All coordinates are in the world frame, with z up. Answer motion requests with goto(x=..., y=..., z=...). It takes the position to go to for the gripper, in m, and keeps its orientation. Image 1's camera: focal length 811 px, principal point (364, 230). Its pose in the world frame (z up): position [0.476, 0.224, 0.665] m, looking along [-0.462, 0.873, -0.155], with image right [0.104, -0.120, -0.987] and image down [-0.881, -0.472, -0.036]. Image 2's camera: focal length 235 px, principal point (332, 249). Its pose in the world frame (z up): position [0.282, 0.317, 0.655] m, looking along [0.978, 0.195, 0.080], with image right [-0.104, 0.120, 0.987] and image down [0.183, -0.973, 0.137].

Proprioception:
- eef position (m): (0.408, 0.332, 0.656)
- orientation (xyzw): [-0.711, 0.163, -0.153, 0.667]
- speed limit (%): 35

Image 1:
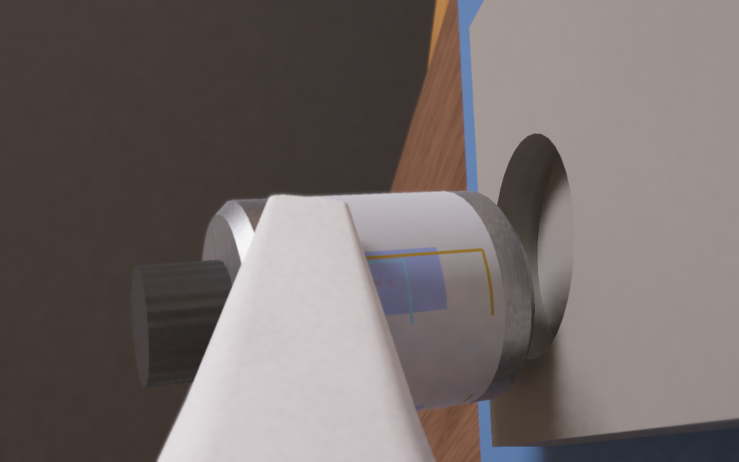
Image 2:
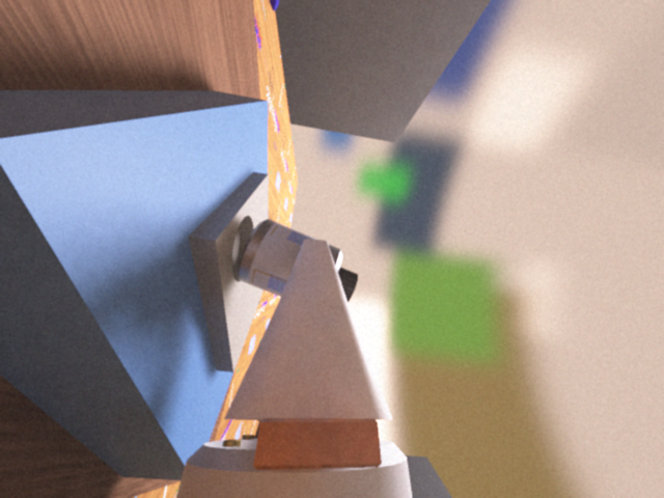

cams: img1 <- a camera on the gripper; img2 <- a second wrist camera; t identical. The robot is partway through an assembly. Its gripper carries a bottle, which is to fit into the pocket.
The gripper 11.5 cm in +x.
goto(x=0.523, y=0.332, z=0.656)
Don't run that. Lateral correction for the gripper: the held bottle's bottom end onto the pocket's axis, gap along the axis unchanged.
goto(x=0.417, y=0.333, z=0.656)
